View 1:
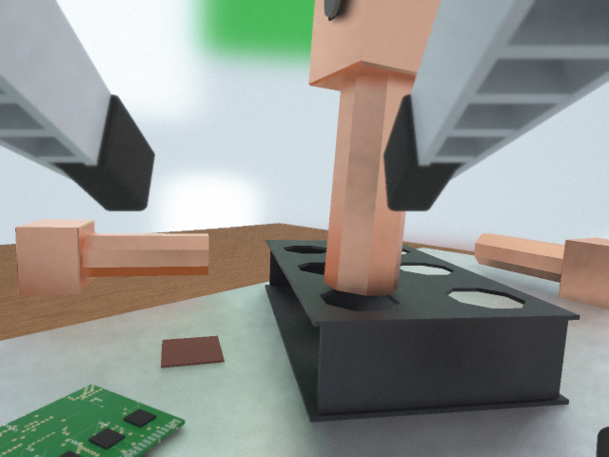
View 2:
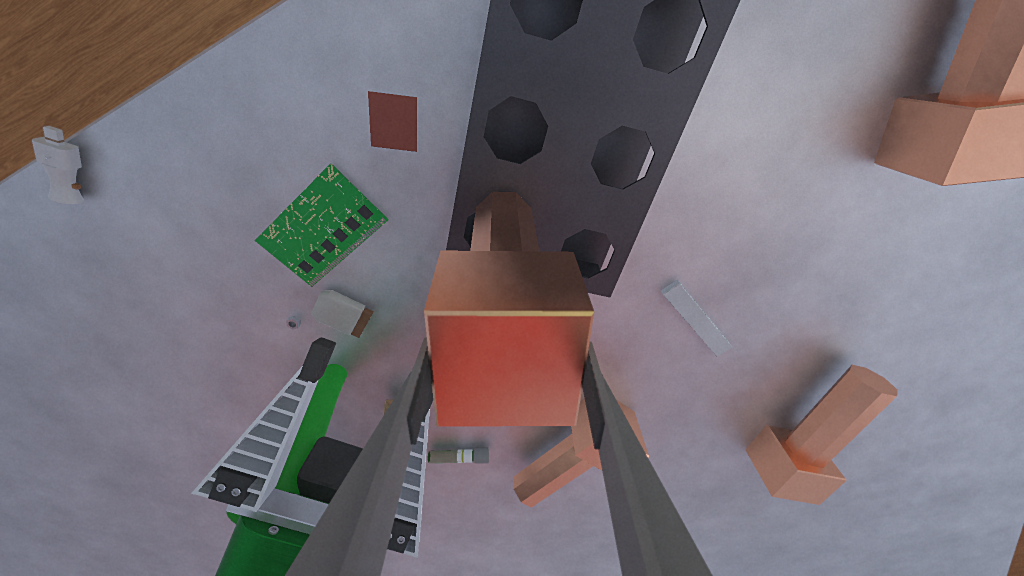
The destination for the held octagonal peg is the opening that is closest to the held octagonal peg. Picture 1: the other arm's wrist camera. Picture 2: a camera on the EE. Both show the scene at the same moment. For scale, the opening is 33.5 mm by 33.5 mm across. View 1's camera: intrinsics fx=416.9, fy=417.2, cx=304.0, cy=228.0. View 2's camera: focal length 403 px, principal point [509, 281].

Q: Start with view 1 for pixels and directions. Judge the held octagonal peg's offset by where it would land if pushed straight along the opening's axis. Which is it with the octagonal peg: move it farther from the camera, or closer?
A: Move it closer to the camera, 14 mm.
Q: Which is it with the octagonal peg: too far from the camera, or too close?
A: Too far from the camera, 14 mm.
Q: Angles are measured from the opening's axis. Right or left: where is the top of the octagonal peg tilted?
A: right
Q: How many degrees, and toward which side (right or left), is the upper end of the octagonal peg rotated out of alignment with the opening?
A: 2° to the right
